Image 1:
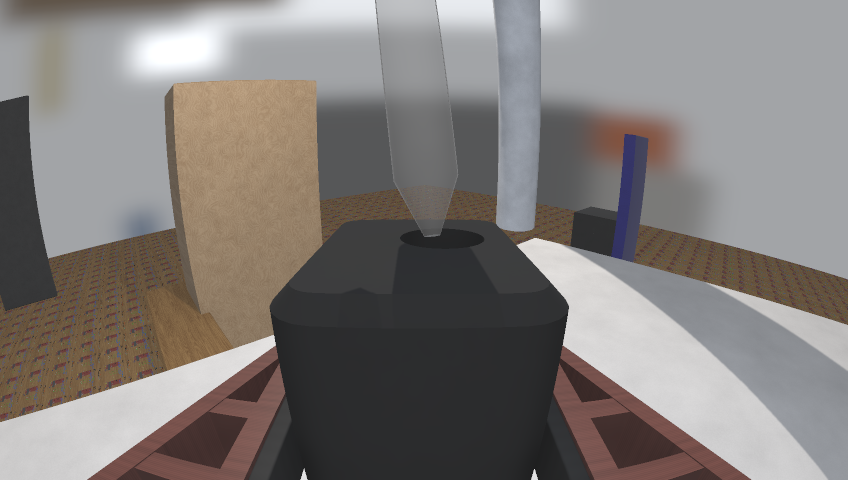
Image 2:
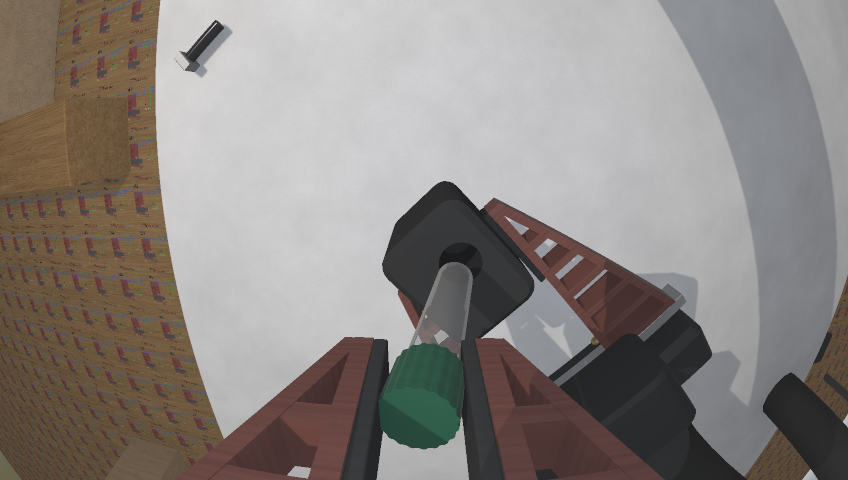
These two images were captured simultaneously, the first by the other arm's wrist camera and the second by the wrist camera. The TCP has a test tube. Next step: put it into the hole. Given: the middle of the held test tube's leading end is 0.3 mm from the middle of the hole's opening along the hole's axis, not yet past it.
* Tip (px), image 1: (432, 235)
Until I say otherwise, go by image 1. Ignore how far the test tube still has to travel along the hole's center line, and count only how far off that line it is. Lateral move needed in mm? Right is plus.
1.5 mm
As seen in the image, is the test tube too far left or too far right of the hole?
Too far left
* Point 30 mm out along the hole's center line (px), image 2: (473, 312)
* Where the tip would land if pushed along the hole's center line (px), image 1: (432, 238)
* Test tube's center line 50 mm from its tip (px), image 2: (430, 370)
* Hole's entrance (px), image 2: (460, 263)
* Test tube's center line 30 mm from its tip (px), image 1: (410, 40)
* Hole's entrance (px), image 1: (442, 237)
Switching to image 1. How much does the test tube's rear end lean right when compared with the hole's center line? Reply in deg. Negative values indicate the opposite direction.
-7
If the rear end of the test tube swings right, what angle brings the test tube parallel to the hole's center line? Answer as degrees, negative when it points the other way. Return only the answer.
7
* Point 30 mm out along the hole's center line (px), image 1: (443, 33)
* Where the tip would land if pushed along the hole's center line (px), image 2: (457, 267)
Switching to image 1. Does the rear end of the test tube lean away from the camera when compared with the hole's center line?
Yes
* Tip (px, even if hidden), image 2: (457, 268)
